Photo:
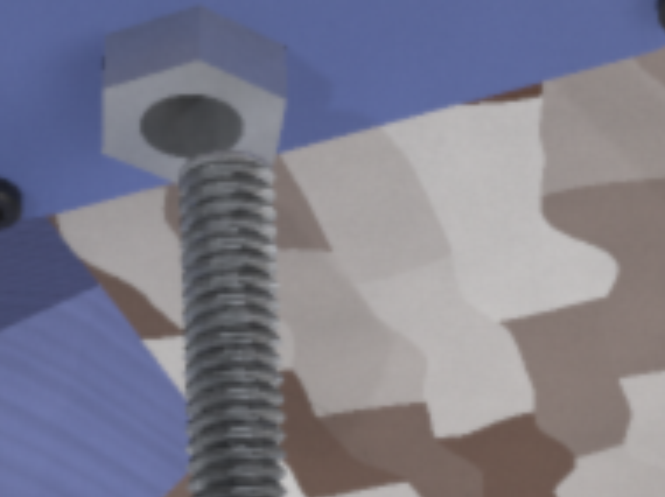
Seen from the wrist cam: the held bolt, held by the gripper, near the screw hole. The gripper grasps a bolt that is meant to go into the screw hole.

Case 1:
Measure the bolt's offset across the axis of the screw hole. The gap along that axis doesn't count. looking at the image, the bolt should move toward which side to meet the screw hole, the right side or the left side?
the left side
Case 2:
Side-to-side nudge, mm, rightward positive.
-3 mm
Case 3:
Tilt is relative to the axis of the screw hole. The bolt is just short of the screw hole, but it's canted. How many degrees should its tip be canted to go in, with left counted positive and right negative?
-2°
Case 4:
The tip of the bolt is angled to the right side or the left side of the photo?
It is angled to the left side.
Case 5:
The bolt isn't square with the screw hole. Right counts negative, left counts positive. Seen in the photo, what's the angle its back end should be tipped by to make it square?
2°
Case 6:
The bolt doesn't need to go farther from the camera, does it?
Yes, it does.
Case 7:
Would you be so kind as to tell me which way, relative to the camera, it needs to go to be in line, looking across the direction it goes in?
Away from the camera
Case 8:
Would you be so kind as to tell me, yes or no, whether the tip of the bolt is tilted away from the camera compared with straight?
No
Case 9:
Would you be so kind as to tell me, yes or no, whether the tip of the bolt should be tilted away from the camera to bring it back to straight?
Yes
